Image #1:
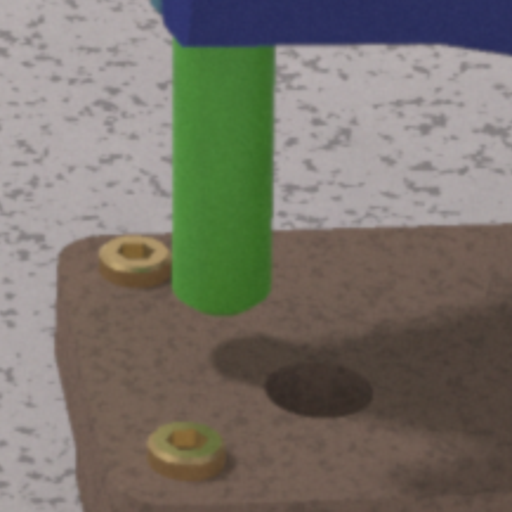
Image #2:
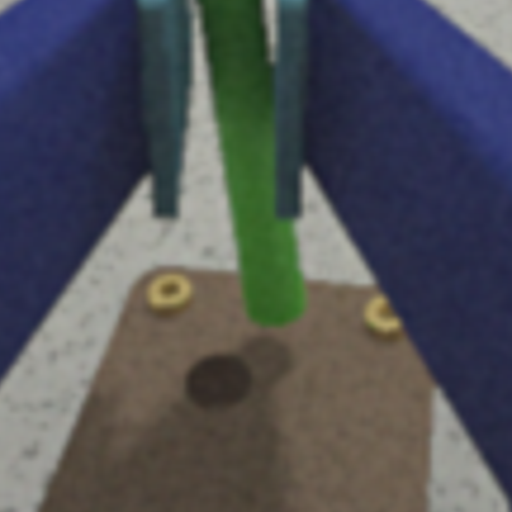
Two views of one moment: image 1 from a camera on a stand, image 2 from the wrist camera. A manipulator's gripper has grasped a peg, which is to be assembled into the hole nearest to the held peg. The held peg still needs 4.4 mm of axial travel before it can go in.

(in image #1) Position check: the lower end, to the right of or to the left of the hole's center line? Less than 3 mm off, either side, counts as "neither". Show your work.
Lower end at (221, 297), hole at (318, 390)
Gap along the axis ≈ 4.4 mm
Pushed straight in, it lands at (218, 352)
Its miss has a component of 102.6 px to the left
Scale that way ≈ 14.39 px/mm
Offset = 102.6 / 14.39 = 7.1 mm
=> Left

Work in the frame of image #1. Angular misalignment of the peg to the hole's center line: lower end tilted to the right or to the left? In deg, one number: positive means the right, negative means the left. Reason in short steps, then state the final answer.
Lower end at (221, 297)
10 mm back along its center line: (222, 175)
If it were straight, that would be at (229, 169)
The difference has a component of 5.7 px to the left
At about 14.64 px/mm, that's 5.7 / 14.64 = 0.4 mm
Its top leans asin(0.4 / 10) = 2° that way, so its lower end points to the right
=> 2

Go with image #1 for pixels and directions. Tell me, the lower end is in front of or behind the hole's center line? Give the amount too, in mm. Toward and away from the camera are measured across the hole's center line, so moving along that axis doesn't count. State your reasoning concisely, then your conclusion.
Image #1: lower end at (221, 297), hole at (318, 390)
Image #2: lower end at (276, 312), hole at (218, 380)
Let g be the gap along the axis, d the offset away from image #1's camera, and s the offset to the right in image #1
s ≈ -7.1 mm
In image #1 it looks 5.9 mm out along the axis: 0.86 g + 0.51 d + 0.01 s = 5.9
In image #2 it looks 7.2 mm across the axis (right is positive): 0.87 d - 0.5 s = 7.2
Solving: g = 4.5 mm, d = 4.2 mm
=> Behind, 4.2 mm
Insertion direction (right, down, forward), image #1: [-0.03, 0.89, 0.46]
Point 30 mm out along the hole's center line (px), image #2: (194, 156)
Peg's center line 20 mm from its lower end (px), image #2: (254, 160)
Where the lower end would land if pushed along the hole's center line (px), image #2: (278, 341)

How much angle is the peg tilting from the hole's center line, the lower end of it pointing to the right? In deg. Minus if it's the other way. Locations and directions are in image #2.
3

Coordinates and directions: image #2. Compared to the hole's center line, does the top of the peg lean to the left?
Yes
